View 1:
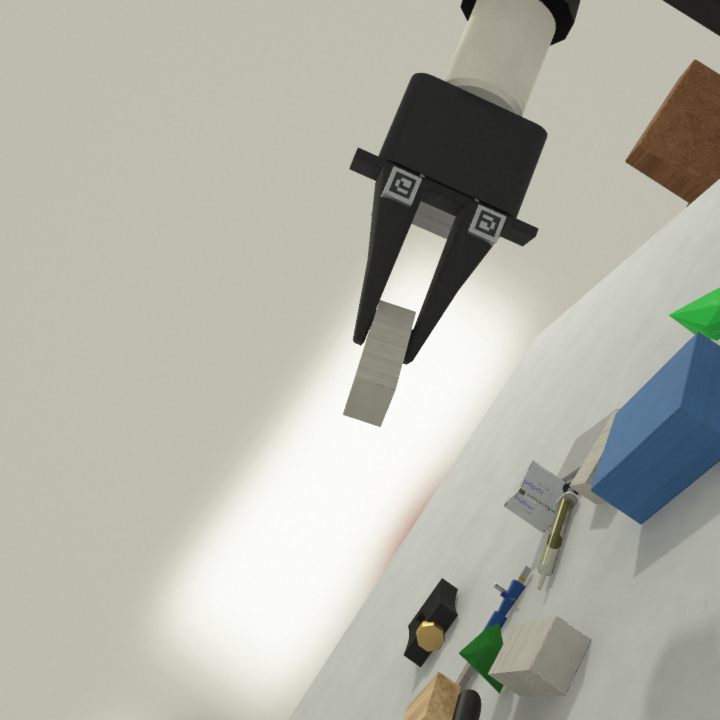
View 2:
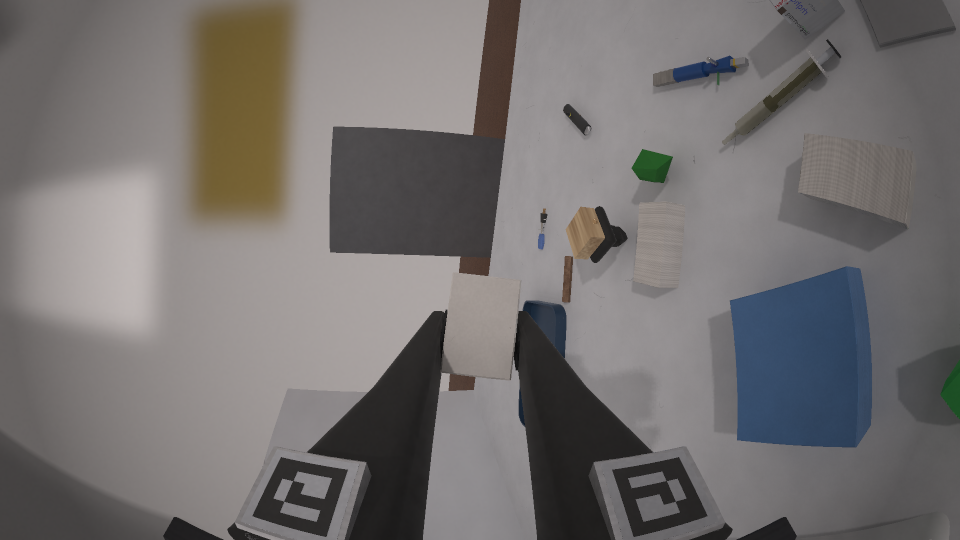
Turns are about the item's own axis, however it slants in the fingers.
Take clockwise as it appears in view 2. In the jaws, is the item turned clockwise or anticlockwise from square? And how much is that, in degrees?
Clockwise, 6.6 degrees
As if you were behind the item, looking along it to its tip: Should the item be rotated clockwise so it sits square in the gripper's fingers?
No
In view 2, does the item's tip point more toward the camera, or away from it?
Away
